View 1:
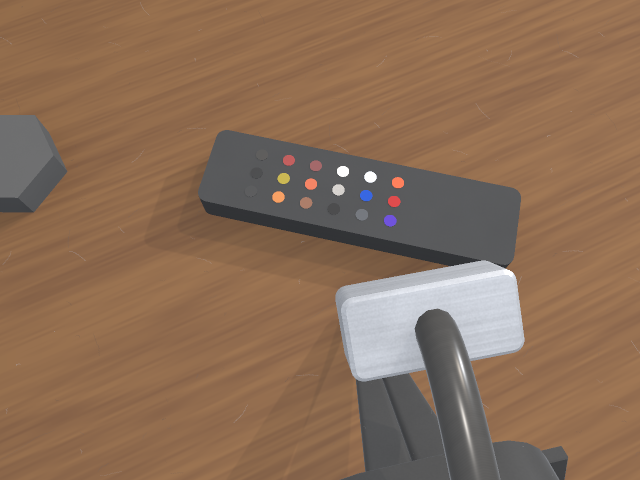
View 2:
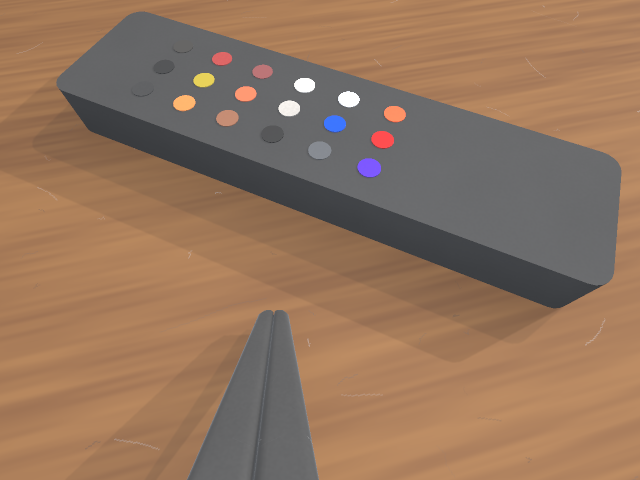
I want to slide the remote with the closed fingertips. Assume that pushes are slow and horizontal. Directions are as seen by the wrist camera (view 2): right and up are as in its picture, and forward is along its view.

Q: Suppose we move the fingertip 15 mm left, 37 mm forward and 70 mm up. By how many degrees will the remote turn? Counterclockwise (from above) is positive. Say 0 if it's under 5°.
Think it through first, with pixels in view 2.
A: The push goes from (274, 315) to (246, 108).
In view 2, it goes mostly up.
The center of mass is at (322, 141). Projected to the push's height, it's at (322, 149).
The push's line passes left of the center of mass.
Pushing up, left of the center of mass, turns it clockwise.
Answer: -19
